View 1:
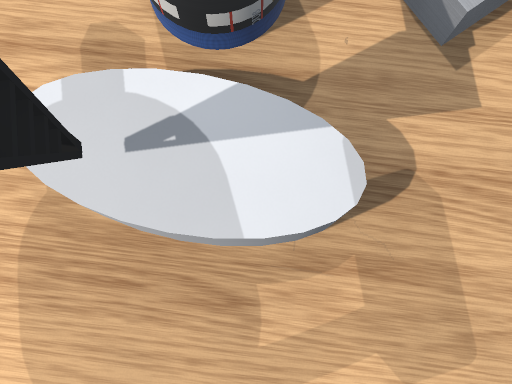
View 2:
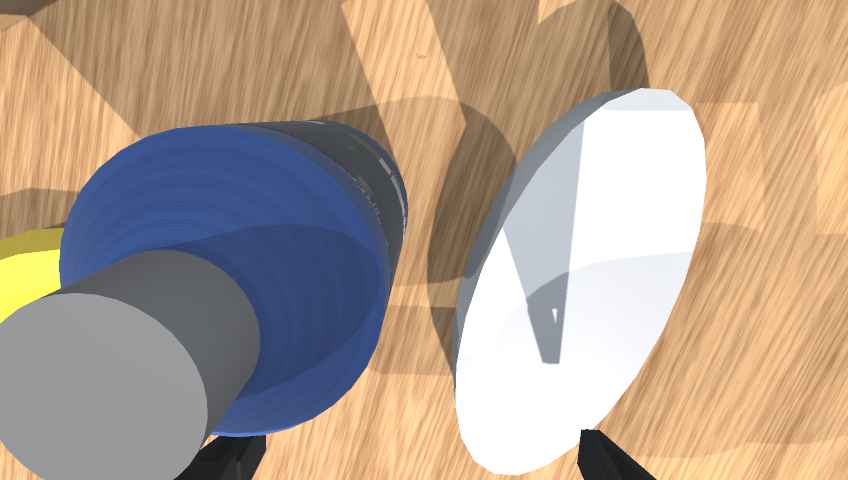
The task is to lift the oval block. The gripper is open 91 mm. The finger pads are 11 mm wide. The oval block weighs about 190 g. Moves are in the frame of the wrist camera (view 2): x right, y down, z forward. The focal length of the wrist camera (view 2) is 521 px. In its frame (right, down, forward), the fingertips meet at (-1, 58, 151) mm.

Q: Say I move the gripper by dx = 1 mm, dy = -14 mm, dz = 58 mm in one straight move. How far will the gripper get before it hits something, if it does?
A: About 24 mm

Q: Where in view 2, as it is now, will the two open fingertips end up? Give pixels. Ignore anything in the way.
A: (312, 344) and (538, 353)

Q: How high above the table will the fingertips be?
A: -4 mm

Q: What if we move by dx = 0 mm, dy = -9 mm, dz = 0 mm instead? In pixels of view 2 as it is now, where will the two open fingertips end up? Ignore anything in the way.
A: (265, 403) and (578, 415)

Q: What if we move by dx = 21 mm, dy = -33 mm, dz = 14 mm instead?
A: (345, 312) and (631, 323)

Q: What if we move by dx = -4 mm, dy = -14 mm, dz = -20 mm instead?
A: (225, 405) and (585, 420)

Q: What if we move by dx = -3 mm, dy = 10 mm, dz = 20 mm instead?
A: (274, 439) and (550, 451)

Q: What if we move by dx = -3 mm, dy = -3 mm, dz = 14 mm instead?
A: (269, 407) and (556, 418)

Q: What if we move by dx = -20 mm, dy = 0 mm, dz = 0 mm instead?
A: (198, 433) and (511, 446)

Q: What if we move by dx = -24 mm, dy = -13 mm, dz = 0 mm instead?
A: (182, 389) and (495, 402)
